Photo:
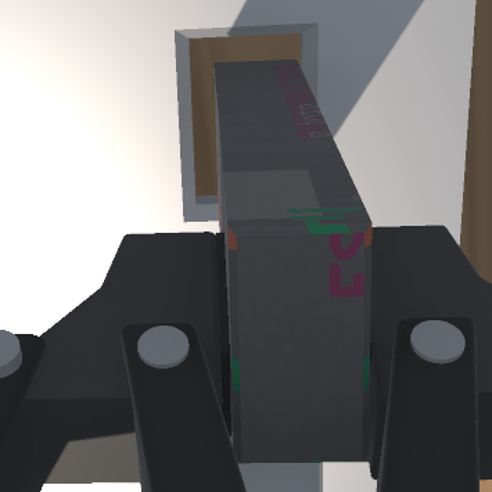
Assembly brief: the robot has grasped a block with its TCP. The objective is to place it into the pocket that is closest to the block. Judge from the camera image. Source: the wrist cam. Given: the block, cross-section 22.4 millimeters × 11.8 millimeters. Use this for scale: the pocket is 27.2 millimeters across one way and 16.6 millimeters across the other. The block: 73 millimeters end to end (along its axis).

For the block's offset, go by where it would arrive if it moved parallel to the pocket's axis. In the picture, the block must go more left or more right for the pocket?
More left
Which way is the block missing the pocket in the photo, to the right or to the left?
It's missing it to the right.
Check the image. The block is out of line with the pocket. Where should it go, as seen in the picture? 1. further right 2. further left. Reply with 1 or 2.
2
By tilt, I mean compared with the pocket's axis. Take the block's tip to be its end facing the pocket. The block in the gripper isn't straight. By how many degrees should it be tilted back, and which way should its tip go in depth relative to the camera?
7°, tip toward the camera
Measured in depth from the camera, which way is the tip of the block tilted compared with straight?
Away from the camera
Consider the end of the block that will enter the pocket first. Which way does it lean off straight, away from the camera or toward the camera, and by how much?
Away from the camera, 7°
